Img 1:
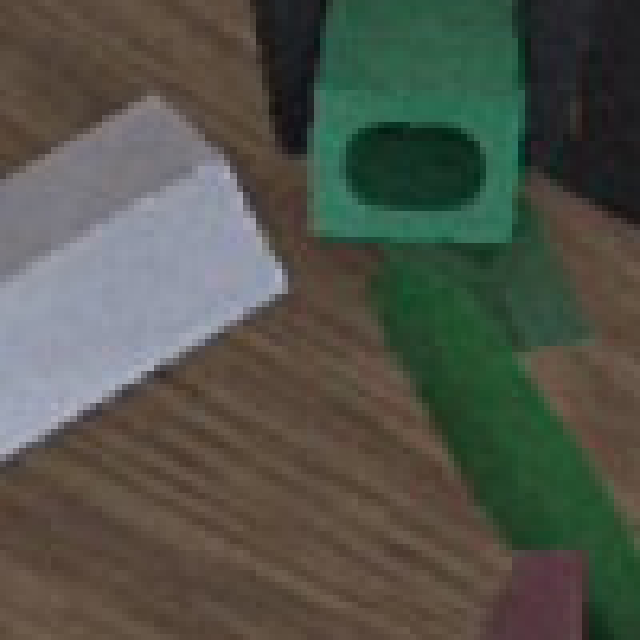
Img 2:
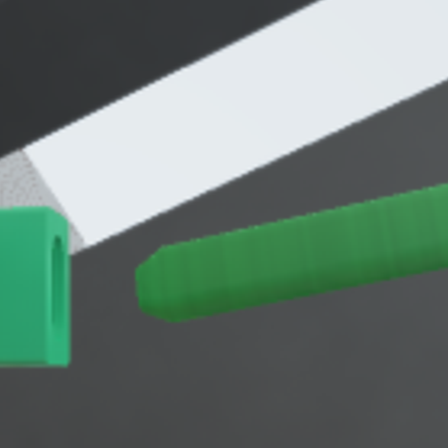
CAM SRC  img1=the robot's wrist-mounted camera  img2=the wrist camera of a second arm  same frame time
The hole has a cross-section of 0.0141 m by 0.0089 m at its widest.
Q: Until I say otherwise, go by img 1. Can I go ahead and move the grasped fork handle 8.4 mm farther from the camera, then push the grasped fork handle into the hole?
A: No. That move goes the wrong way. Tilt the grasped fork handle's tail end 10° left and 8° farther from the camera, pivoting on its leading end. Twist it 16° counterclockwise, as seen from its tail end. Shift the grasped fork handle 8.4 mm closer to the camera. Then guide it straight in.
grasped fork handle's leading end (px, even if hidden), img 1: [410, 287]
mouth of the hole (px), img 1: [414, 167]
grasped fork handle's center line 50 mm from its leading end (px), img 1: [517, 457]
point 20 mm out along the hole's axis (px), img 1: [410, 244]
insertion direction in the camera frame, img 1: [-0.02, -0.51, 0.86]
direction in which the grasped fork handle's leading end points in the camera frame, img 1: [-0.20, -0.39, 0.90]
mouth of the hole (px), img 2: [58, 288]
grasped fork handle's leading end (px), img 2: [140, 290]
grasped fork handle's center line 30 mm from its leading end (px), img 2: [362, 243]
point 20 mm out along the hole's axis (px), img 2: [210, 286]
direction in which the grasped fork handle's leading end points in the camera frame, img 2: [-0.92, 0.18, 0.34]
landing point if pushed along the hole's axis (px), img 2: [70, 291]
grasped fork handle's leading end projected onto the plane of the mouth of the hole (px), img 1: [412, 248]
